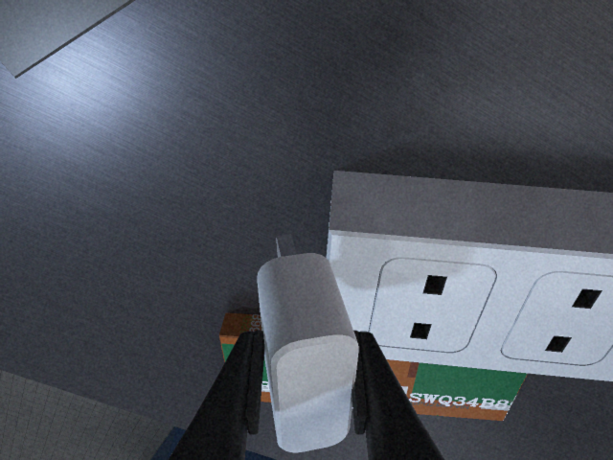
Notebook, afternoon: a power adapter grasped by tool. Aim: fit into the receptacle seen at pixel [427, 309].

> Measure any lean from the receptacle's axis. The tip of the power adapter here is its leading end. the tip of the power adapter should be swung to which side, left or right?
right
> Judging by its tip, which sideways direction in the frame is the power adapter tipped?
Left
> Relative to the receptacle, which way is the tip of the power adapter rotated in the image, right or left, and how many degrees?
Left, 16 degrees
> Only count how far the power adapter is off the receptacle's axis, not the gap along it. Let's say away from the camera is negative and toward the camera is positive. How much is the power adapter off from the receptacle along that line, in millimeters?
+24 mm
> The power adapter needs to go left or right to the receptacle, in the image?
Right
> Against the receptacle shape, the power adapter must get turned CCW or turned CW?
CW
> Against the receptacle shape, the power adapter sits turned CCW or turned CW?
CCW
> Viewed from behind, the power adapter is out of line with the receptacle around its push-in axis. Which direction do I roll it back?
Clockwise
